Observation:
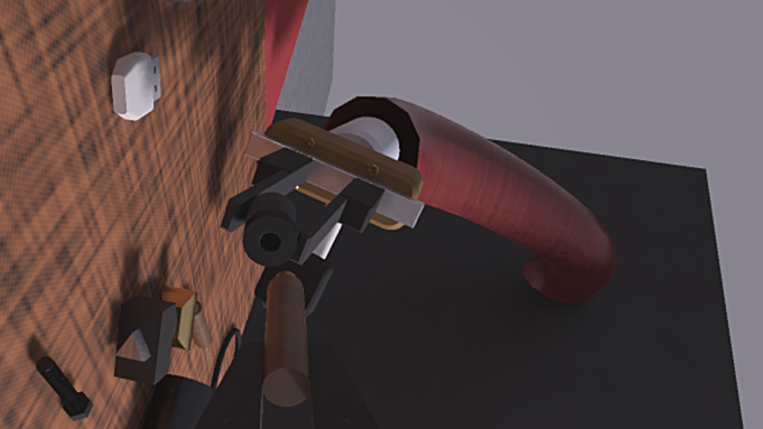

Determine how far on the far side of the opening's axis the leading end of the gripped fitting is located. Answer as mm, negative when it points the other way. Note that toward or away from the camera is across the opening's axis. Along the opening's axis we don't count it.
-0.5
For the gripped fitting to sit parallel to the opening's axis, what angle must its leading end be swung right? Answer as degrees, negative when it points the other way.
0
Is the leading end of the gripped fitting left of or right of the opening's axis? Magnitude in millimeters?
right, 4.7 mm
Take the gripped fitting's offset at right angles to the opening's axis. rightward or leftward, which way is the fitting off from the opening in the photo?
rightward
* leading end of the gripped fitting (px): (285, 280)
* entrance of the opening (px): (270, 242)
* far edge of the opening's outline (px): (270, 251)
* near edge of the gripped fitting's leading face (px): (285, 270)
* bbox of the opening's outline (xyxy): [259, 232, 280, 251]
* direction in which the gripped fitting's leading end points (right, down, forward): [0.01, -0.42, 0.91]
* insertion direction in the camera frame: [0.01, -0.42, 0.91]
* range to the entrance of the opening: 17.5 cm
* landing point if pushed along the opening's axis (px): (285, 241)
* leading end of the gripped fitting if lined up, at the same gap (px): (268, 281)
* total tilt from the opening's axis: 0 deg
